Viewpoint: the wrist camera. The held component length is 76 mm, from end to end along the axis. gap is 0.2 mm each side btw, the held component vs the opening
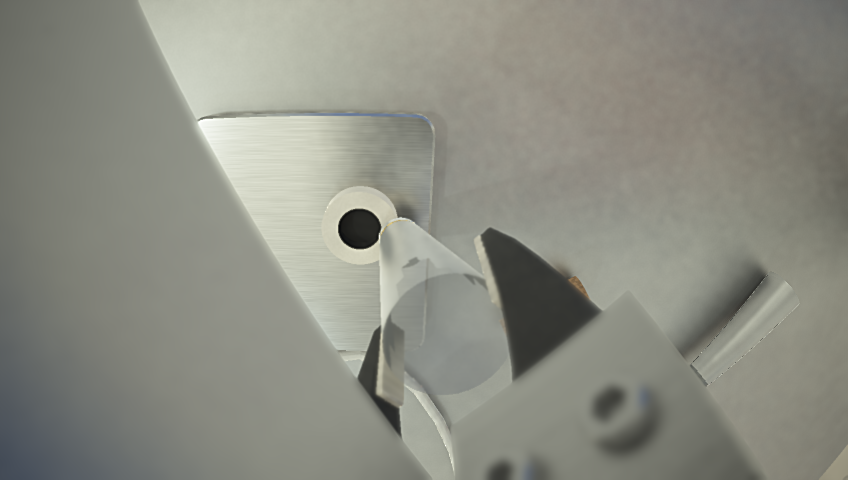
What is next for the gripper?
Tilt the held component's back end 5° to the left and 8° further from the camera, pivoting on its tip. Shift the held component 14 mm to the left and 2 mm nearer to the camera. Then push it straight in.
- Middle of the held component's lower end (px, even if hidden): (400, 238)
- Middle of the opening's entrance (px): (359, 229)
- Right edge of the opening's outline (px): (381, 230)
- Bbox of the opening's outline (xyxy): [337, 208, 381, 249]
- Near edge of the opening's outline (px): (360, 208)
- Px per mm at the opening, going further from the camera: 2.8
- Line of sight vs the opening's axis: 20°
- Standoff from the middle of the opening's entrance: 2 mm
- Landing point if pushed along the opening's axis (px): (399, 236)
